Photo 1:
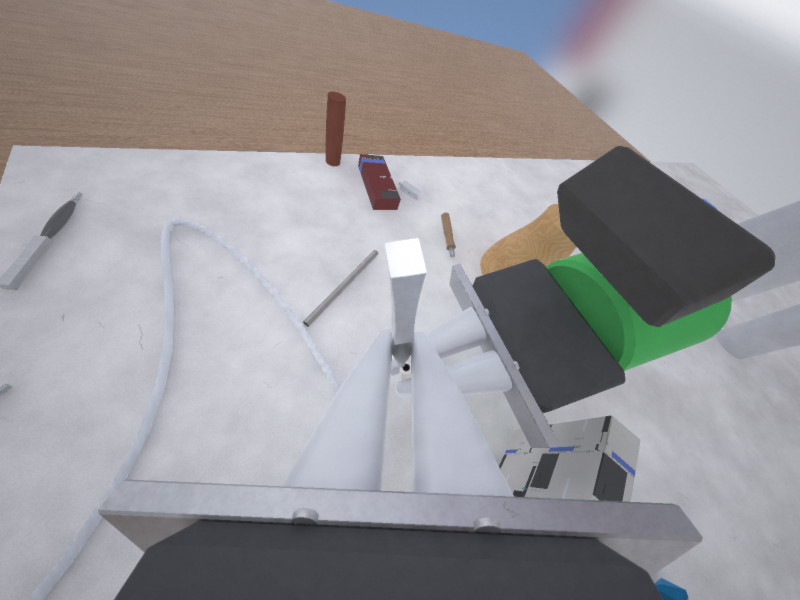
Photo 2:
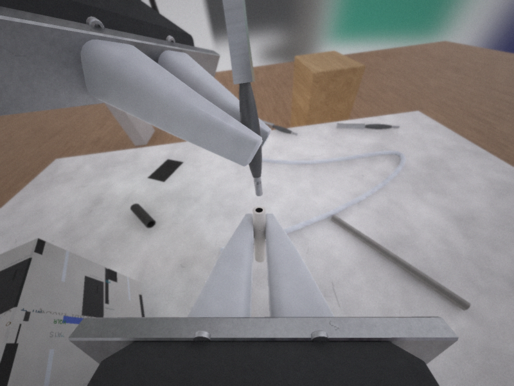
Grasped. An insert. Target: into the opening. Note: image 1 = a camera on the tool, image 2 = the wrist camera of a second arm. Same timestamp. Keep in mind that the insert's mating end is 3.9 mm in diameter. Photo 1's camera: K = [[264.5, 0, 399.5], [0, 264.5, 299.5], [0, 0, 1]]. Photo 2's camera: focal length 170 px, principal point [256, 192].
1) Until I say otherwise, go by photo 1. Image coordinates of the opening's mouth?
[406, 367]

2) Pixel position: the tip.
[401, 363]

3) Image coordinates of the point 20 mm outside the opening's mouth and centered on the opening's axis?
[406, 355]

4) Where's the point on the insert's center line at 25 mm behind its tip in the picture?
[401, 351]

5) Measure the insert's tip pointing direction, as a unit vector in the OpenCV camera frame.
[0.00, 0.42, 0.91]

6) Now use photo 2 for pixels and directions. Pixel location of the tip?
[259, 194]

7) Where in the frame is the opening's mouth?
[259, 210]

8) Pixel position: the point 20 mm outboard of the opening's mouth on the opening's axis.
[258, 178]

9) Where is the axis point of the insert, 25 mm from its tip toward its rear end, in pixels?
[253, 150]

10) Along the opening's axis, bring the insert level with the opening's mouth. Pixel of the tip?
[259, 207]

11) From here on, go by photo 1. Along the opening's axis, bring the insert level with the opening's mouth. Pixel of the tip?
[401, 368]

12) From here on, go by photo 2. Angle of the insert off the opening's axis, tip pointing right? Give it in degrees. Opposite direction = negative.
5

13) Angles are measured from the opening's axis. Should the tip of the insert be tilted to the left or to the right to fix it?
The tip should be tilted to the left.

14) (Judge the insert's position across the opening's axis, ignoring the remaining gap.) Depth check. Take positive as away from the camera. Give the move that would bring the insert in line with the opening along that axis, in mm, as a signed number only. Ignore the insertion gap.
-2.5

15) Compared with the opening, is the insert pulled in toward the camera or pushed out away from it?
Pushed out

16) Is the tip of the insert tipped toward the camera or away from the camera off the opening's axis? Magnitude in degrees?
1° toward

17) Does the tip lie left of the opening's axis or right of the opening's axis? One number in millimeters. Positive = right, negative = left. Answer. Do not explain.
0.3

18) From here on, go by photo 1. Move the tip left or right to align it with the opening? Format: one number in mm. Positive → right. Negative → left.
2.5

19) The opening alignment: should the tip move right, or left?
right
